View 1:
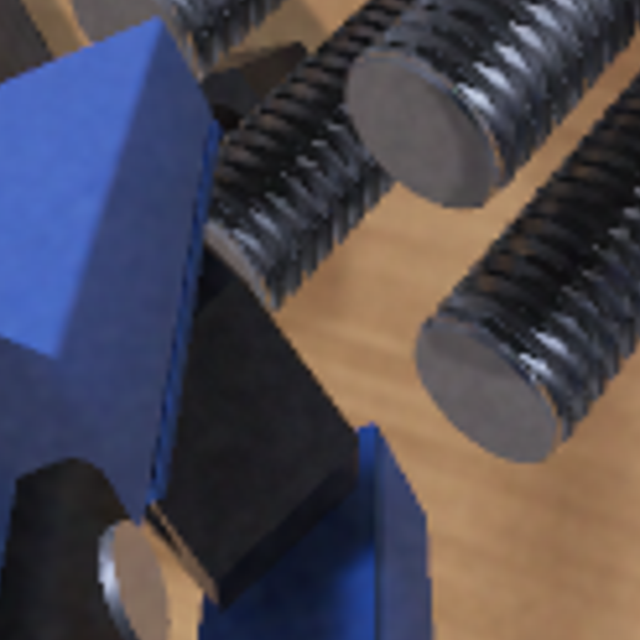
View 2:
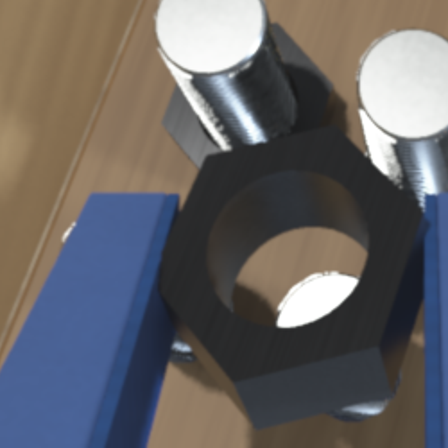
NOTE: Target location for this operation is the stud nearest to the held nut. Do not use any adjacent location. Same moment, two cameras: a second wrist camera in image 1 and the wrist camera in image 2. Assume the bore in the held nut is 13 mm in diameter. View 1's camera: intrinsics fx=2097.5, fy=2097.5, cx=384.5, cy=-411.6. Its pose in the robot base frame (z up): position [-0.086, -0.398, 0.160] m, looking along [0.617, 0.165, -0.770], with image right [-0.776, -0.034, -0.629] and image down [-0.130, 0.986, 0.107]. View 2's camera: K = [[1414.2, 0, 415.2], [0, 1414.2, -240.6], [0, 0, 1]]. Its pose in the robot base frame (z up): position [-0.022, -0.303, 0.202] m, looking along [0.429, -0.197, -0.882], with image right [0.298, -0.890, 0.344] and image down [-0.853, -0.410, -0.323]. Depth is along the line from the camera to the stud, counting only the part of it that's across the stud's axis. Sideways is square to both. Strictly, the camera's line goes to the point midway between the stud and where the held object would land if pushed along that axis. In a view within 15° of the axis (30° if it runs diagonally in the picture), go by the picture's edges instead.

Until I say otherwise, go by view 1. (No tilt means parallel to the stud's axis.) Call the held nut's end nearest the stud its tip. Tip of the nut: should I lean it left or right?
Left.
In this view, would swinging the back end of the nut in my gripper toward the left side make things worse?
Yes
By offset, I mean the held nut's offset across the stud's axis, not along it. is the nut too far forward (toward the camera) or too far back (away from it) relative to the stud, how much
too far back, 2.4 mm
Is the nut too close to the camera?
No.
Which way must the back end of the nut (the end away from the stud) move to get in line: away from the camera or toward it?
Toward it
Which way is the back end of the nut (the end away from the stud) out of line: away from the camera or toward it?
Away from the camera
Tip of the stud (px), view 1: [417, 136]
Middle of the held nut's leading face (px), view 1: [248, 328]
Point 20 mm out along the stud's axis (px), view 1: [200, 367]
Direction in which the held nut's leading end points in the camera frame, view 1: [0.74, -0.55, 0.39]
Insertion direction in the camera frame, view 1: [0.60, -0.46, 0.66]
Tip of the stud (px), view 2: [334, 337]
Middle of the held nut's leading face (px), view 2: [306, 300]
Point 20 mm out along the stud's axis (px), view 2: [321, 316]
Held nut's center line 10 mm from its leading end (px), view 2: [287, 246]
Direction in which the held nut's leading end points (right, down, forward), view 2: [0.09, 0.70, 0.71]
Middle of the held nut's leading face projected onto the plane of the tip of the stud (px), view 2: [317, 317]
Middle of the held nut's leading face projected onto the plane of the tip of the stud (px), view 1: [408, 156]
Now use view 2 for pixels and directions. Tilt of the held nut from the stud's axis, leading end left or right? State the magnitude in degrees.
5° right
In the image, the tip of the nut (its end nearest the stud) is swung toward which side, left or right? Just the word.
right
